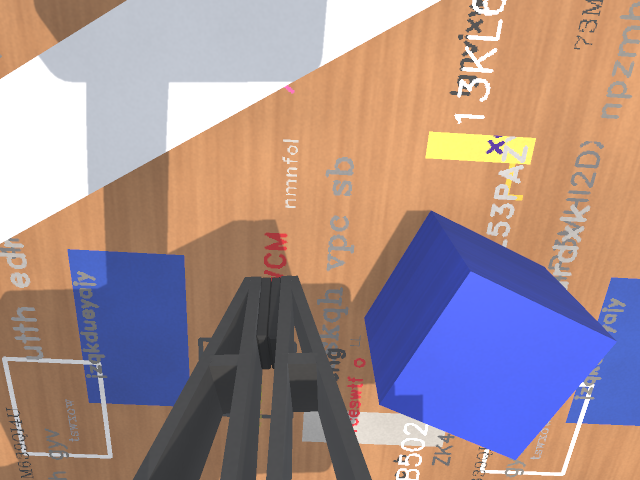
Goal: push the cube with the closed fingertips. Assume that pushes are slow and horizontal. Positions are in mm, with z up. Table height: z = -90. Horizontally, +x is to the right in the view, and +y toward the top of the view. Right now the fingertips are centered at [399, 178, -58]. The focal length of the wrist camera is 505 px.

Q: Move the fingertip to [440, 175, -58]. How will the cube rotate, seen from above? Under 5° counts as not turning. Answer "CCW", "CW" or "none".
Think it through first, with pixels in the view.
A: The push goes from [273, 293] to [463, 305].
In the view, it goes mostly right.
The center of mass is at [470, 327]. Projected to the push's height, it's at [488, 360].
The push's line passes above the center of mass.
Pushing right, above the center of mass, turns it clockwise.
Answer: CW
